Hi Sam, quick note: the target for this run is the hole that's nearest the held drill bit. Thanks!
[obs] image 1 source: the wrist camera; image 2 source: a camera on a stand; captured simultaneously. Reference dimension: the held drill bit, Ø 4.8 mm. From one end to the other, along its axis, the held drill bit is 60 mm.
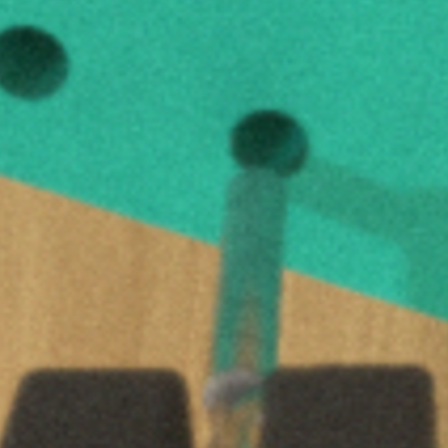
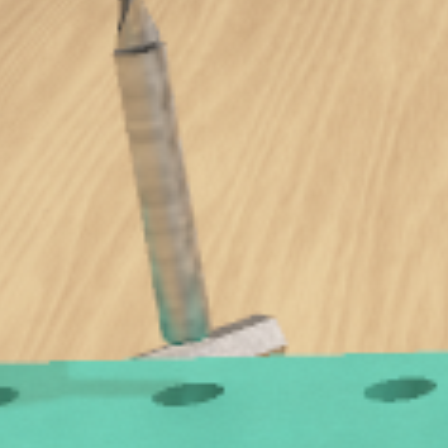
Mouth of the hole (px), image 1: [269, 145]
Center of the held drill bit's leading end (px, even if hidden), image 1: [257, 190]
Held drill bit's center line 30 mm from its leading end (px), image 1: [236, 431]
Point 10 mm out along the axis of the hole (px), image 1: [260, 209]
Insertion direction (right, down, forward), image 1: [0.02, -0.53, 0.85]
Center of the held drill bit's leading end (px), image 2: [188, 337]
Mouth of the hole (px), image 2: [188, 394]
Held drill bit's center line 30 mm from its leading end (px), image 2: [132, 12]
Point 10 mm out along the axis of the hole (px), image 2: [173, 285]
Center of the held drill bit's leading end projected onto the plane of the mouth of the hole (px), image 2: [194, 388]
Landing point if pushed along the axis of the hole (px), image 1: [261, 161]
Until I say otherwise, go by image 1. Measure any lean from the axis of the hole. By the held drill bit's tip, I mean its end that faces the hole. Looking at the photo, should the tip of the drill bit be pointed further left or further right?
It should be pointed further right.
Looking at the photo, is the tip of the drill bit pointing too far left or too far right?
It's pointing too far left.
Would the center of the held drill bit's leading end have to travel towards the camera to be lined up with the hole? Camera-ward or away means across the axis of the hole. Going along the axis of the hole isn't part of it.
Yes
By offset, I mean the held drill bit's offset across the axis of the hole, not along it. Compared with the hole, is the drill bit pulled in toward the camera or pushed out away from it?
Pushed out
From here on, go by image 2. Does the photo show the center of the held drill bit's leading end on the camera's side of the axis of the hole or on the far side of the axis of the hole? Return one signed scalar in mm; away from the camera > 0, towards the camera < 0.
1.5
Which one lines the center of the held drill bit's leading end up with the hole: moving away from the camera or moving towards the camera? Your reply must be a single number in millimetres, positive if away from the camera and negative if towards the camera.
-1.5
